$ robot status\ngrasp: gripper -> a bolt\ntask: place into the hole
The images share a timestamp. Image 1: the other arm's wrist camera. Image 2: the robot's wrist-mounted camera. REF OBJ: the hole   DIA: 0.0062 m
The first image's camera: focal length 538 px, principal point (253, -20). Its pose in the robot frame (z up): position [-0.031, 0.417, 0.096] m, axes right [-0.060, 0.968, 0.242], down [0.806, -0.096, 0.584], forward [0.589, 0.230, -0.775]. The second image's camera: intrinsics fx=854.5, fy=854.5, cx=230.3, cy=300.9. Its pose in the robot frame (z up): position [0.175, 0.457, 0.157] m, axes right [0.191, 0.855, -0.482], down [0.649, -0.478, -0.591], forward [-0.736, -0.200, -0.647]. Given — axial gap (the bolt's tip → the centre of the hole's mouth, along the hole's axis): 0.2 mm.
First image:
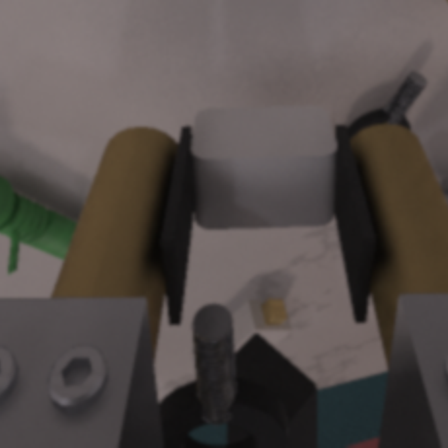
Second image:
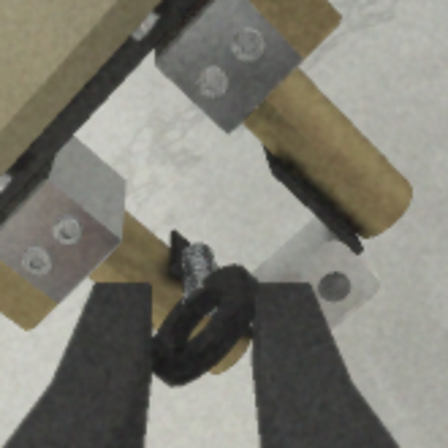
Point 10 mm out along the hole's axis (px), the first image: (291, 248)
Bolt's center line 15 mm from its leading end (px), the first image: (217, 390)
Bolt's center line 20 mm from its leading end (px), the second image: (201, 307)
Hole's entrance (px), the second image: (334, 287)
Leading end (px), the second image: (198, 256)
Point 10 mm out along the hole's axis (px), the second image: (342, 311)
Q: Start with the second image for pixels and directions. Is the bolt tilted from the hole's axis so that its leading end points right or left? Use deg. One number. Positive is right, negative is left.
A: -2
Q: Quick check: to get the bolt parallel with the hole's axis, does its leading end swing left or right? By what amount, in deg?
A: 2 deg right
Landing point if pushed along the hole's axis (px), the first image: (212, 319)
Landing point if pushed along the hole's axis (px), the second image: (198, 256)
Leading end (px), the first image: (212, 320)
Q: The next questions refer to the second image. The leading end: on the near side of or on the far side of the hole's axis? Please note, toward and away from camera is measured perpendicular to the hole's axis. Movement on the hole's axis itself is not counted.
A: Near side
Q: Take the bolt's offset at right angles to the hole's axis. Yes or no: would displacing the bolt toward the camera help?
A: No
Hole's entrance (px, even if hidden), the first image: (292, 205)
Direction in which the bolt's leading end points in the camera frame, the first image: [-0.02, -0.94, -0.35]
